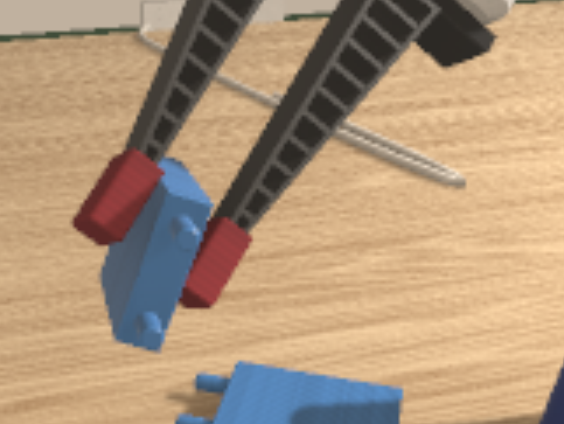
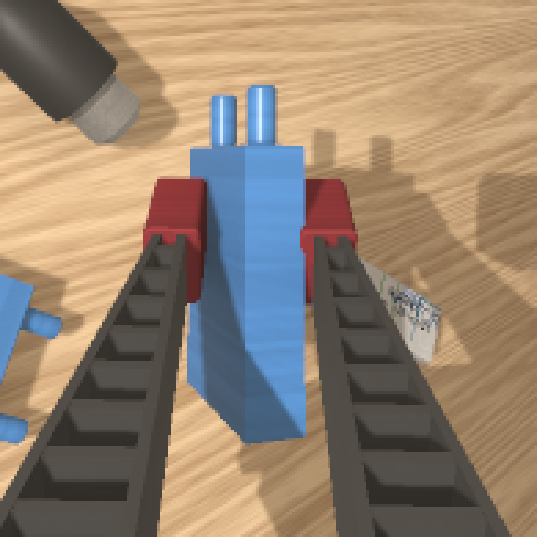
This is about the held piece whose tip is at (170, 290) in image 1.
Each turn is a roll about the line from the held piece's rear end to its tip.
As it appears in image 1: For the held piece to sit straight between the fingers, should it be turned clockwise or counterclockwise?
Clockwise
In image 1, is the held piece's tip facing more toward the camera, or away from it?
Toward
